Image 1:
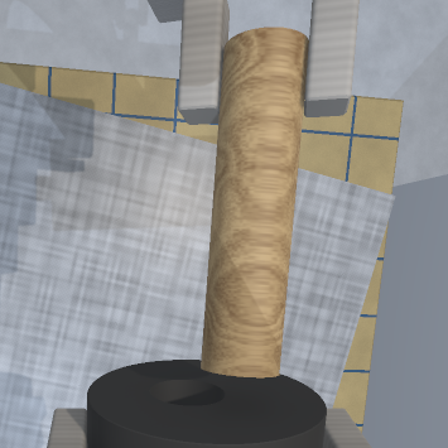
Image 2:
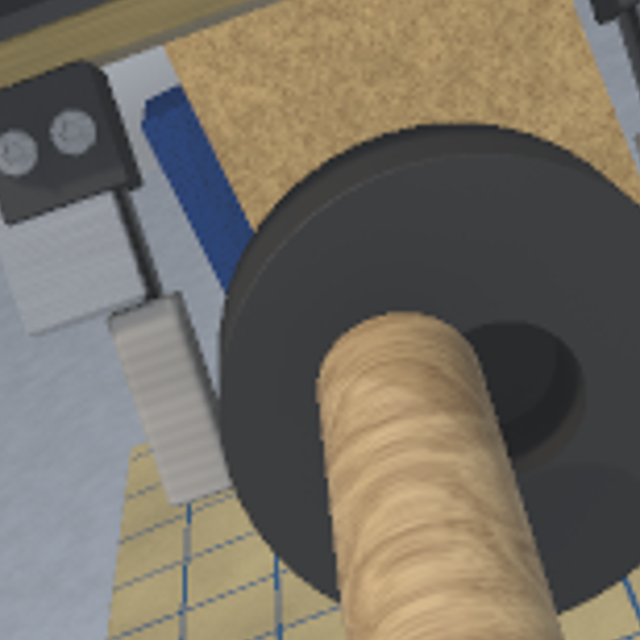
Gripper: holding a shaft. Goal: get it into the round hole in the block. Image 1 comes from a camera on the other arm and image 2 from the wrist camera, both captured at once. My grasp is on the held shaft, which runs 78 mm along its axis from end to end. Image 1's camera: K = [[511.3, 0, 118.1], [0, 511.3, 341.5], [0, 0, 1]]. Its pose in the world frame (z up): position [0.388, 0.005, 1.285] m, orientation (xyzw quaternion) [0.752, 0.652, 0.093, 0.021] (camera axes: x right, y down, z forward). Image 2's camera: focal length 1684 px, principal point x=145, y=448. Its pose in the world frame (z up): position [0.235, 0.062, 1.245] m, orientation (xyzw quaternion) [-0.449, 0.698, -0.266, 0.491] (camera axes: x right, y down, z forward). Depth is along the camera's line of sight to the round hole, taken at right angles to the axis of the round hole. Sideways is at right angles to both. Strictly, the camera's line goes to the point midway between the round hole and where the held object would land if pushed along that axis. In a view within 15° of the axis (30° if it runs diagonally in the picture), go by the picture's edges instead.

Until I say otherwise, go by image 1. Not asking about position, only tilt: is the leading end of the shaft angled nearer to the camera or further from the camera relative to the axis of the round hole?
nearer
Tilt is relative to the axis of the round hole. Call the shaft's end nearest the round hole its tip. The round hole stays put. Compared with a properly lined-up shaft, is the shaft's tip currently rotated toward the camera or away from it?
The tip is rotated 9° toward the camera.
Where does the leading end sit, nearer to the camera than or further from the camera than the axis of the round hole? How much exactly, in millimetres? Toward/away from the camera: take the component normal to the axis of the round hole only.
7 mm nearer
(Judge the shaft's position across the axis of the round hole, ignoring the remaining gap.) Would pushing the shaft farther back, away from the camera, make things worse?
No
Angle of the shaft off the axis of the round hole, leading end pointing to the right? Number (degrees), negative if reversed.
-1
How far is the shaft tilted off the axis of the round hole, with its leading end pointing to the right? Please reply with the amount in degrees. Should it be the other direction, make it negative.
-1
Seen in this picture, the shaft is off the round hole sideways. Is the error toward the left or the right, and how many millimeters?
Toward the right, 13 mm
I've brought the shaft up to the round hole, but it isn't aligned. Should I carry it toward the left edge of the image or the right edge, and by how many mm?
The left edge, 13 mm
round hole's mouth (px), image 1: x=187, y=391
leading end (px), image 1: x=239, y=370
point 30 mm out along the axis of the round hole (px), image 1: x=191, y=283
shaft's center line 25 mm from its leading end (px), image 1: x=247, y=271
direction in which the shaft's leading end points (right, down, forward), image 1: [-0.05, 0.99, 0.11]
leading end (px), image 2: x=399, y=387
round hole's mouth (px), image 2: x=503, y=400
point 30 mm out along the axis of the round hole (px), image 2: x=546, y=485
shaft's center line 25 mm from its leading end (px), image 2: x=421, y=491
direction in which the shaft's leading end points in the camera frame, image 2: [0.04, -0.47, 0.88]
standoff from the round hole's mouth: 9 mm
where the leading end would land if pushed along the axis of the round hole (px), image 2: x=392, y=365
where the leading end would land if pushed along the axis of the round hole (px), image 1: x=236, y=404
